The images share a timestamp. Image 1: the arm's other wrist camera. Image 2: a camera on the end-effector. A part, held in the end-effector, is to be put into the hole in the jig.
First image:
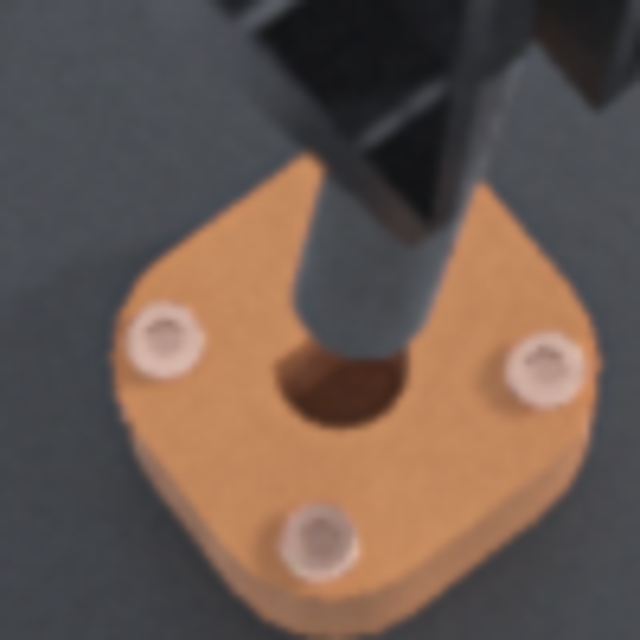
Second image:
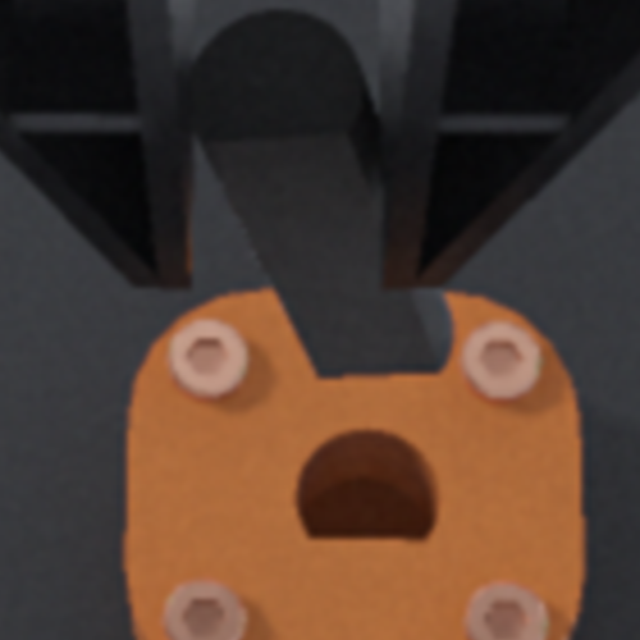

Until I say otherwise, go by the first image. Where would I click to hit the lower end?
(361, 291)
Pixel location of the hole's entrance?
(341, 363)
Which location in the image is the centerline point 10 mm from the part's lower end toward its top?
(381, 230)
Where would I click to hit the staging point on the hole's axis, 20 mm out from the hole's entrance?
(335, 280)
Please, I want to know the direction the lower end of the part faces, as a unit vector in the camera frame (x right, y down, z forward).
[-0.12, 0.48, 0.87]
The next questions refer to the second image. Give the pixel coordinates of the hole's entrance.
(367, 498)
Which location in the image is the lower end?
(379, 335)
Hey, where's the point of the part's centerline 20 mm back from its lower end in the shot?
(332, 226)
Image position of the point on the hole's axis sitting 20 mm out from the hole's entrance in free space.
(375, 414)
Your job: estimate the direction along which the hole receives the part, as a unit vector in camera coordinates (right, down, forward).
[0.02, 0.40, 0.92]
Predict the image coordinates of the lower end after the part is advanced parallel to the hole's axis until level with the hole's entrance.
(369, 452)
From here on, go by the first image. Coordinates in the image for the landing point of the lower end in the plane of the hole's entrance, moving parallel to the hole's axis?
(367, 399)
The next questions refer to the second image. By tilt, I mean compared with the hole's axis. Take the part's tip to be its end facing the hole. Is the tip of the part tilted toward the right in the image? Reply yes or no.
yes
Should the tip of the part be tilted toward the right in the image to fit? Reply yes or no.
no
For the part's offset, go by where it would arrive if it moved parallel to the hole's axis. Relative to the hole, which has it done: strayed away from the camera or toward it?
away
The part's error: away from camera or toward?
Away from the camera.
